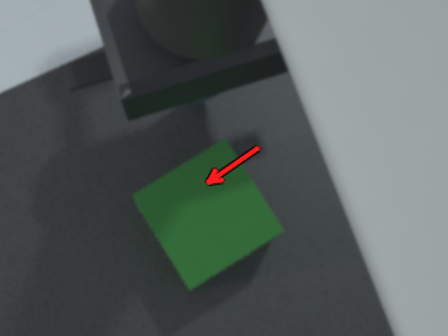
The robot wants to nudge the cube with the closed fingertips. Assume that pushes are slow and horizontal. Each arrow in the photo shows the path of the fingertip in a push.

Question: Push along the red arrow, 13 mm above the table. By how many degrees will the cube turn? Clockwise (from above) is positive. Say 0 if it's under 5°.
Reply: -26
